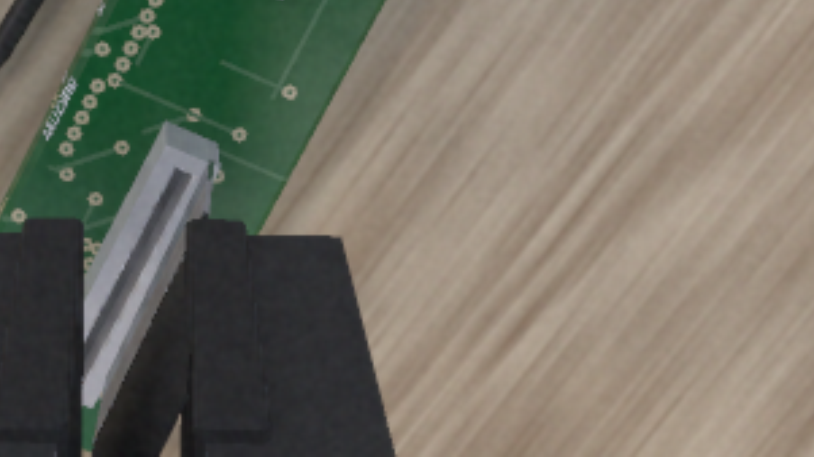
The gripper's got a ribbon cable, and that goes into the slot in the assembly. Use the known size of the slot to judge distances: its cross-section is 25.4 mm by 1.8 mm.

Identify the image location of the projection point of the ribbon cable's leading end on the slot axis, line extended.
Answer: [127, 329]
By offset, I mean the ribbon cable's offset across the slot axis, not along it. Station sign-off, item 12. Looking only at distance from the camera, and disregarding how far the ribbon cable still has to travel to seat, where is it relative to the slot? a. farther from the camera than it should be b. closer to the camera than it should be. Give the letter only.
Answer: b
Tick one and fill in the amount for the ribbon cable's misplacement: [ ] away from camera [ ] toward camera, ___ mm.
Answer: Toward camera, 6.0 mm
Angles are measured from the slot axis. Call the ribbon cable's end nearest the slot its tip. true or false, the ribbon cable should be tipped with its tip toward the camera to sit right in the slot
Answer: true
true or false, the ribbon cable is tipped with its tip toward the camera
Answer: false
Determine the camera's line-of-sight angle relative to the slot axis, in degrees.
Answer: 32
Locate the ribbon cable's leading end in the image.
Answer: [159, 271]
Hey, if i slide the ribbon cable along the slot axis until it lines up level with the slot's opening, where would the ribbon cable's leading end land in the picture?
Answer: [158, 224]
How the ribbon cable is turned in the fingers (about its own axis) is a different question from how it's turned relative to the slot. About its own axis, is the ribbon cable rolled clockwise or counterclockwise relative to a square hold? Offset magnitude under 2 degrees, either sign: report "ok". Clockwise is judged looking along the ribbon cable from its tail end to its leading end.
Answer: Clockwise
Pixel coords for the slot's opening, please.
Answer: [128, 279]
